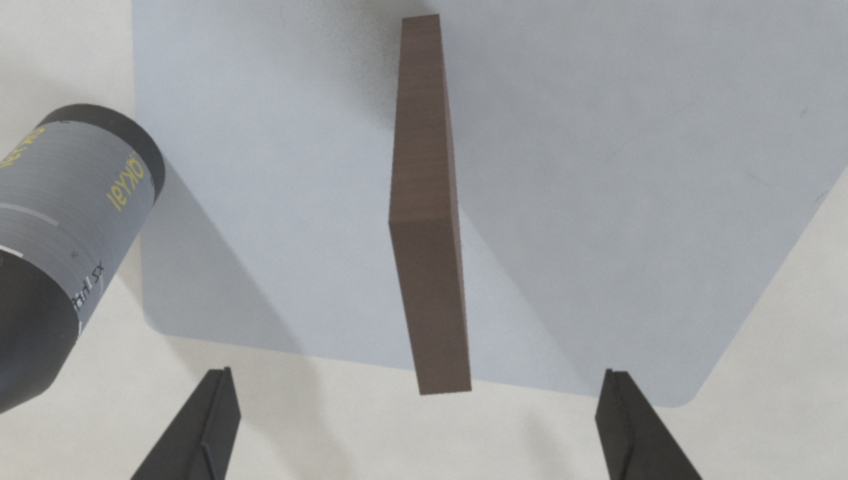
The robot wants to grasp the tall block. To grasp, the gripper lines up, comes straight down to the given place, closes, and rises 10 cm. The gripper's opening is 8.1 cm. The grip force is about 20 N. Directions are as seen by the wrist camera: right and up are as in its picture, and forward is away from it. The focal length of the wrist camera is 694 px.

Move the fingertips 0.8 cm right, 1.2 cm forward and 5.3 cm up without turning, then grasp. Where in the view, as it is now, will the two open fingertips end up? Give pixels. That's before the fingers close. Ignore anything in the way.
(281, 157) and (618, 160)

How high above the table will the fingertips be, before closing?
10.1 cm

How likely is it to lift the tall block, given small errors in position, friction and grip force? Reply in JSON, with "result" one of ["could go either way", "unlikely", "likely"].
{"result": "likely"}

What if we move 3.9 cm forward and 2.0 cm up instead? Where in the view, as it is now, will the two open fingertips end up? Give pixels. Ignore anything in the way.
(274, 288) and (564, 289)

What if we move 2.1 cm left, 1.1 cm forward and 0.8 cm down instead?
(161, 413) and (500, 415)

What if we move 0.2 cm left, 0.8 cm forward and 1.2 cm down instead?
(239, 436) and (583, 437)

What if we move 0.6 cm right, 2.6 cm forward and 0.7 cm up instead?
(288, 344) and (599, 345)

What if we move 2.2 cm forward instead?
(259, 372) and (577, 374)

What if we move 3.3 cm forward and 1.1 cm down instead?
(268, 405) and (567, 406)

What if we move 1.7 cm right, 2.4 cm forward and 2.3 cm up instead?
(328, 280) and (642, 282)

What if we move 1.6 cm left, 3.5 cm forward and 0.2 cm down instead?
(210, 369) and (507, 370)
